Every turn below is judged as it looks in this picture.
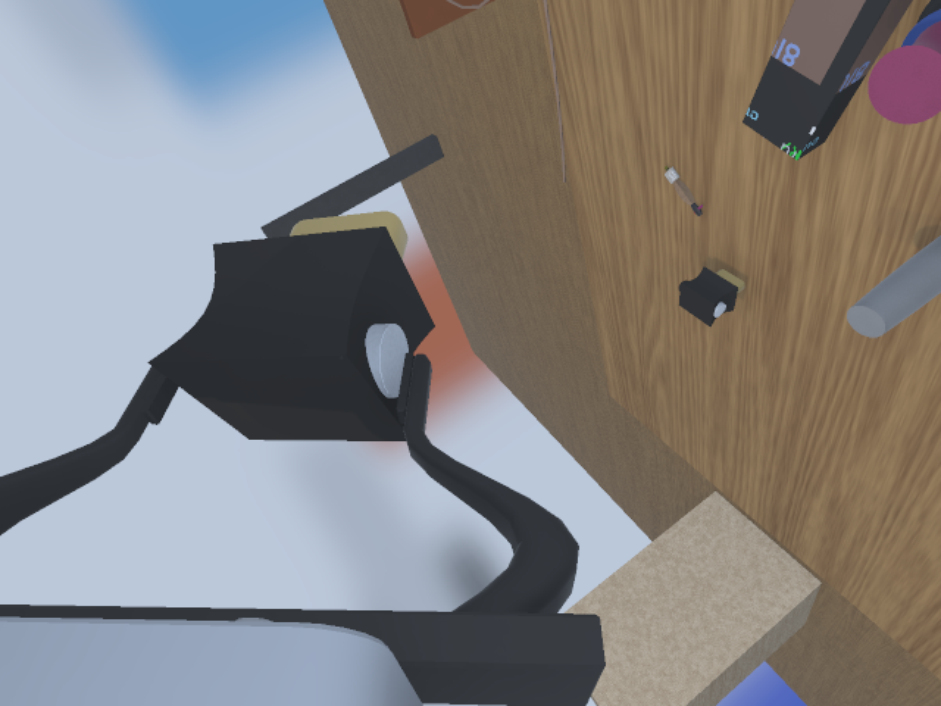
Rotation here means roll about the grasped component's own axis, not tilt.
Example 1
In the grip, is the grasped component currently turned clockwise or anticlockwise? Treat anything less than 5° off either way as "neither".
Anticlockwise
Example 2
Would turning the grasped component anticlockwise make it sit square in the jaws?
No
